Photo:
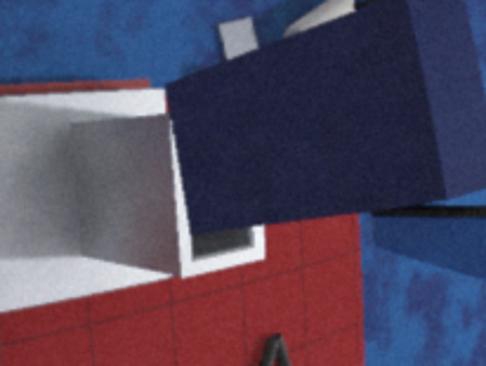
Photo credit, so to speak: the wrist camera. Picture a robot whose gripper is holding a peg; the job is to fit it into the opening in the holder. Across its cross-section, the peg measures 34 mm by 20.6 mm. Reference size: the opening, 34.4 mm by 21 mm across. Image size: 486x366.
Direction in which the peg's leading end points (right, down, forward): [-0.55, 0.19, 0.82]

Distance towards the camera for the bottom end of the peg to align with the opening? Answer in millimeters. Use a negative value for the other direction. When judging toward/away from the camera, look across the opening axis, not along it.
-21
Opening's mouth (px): (220, 189)

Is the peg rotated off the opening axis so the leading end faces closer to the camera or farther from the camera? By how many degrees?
1° closer

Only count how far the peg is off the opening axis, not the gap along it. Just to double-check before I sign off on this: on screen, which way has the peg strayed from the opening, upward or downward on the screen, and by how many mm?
Upward, 8 mm

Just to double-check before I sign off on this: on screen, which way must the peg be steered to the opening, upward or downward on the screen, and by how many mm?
Downward, 8 mm

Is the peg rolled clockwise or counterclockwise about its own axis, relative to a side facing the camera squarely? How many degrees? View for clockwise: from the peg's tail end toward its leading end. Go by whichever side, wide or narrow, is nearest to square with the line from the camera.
5° clockwise
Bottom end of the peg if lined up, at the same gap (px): (277, 190)
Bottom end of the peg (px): (211, 155)

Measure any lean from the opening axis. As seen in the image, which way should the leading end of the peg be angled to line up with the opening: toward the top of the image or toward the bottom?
top

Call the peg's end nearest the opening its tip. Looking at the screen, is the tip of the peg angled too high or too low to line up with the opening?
Too low
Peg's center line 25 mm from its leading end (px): (289, 135)
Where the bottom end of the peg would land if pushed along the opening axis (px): (156, 156)
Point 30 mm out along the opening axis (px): (299, 191)
